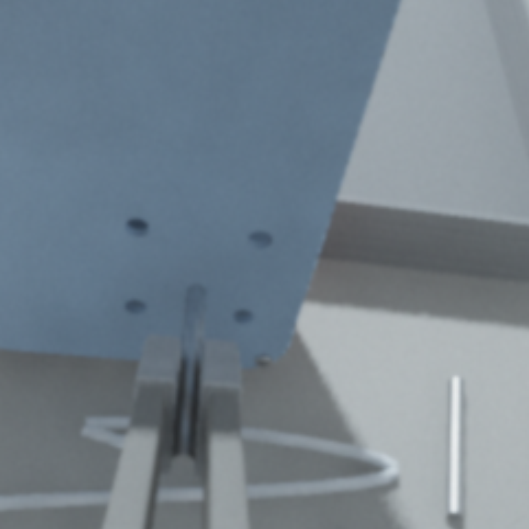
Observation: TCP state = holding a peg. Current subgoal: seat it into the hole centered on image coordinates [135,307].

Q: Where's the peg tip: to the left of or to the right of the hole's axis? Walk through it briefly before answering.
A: Tip at (196, 290), hole at (135, 307)
Gap along the axis ≈ 0.2 mm
Pushed straight in, it lands at (196, 289)
Its miss has a component of 59.0 px to the right
Scale that way ≈ 4.59 px/mm
Offset = 59.0 / 4.59 = 12.9 mm
Answer: right

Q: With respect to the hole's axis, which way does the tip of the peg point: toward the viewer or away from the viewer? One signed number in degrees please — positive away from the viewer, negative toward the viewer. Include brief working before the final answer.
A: If it were straight, the peg would be seen about 49° from end-on
It's seen about 50° from end-on
Its rear end leans 50 - 49 = 1° away from the viewer, so its tip points toward the viewer
Answer: -1

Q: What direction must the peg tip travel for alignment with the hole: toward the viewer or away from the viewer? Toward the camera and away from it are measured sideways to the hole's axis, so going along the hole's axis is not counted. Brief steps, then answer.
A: Tip at (196, 290), hole at (135, 307)
Gap along the axis ≈ 0.2 mm
Pushed straight in, it lands at (196, 289)
Its miss has a component of 23.4 px toward the viewer
Scale that way ≈ 2.98 px/mm
Offset = 23.4 / 2.98 = 7.9 mm
Answer: away
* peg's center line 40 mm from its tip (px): (183, 456)
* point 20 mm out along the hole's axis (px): (127, 381)
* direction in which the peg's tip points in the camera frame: [0.04, -0.85, 0.53]
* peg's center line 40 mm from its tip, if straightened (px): (187, 454)
